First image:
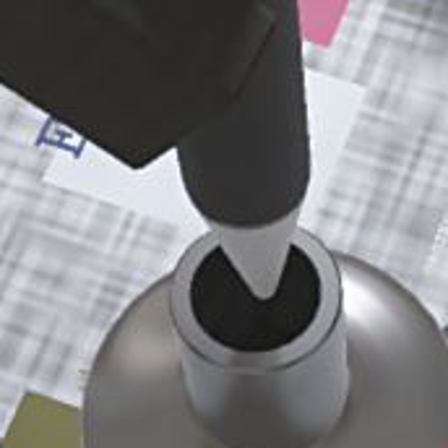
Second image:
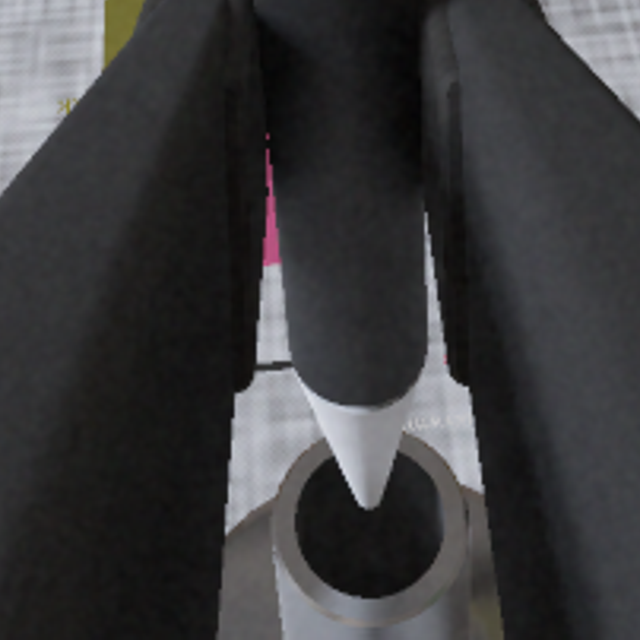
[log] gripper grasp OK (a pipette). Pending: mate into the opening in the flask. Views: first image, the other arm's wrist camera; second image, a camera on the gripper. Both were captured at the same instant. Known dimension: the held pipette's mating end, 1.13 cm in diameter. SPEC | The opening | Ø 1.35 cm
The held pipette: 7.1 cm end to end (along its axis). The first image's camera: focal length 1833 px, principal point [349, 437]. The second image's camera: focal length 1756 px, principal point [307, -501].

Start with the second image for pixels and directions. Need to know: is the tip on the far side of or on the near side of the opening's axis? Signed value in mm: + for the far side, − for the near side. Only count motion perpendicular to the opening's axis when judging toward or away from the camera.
1.1

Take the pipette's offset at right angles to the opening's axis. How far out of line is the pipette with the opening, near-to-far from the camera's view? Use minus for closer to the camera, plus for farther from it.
+1.1 mm

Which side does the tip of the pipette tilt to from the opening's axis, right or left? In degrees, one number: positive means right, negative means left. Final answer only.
0

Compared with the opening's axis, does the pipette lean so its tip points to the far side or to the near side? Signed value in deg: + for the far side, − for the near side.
0
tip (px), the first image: [264, 288]
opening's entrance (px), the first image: [255, 292]
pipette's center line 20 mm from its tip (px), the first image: [249, 187]
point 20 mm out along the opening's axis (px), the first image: [241, 194]
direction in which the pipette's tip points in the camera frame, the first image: [0.02, 0.38, 0.93]
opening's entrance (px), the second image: [369, 519]
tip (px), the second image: [368, 495]
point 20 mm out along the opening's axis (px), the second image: [361, 387]
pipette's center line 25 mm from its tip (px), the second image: [357, 327]
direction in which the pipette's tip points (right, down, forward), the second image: [0.05, 0.85, 0.53]
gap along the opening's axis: 1.8 mm
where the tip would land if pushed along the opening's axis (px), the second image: [369, 507]
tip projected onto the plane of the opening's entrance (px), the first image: [265, 296]
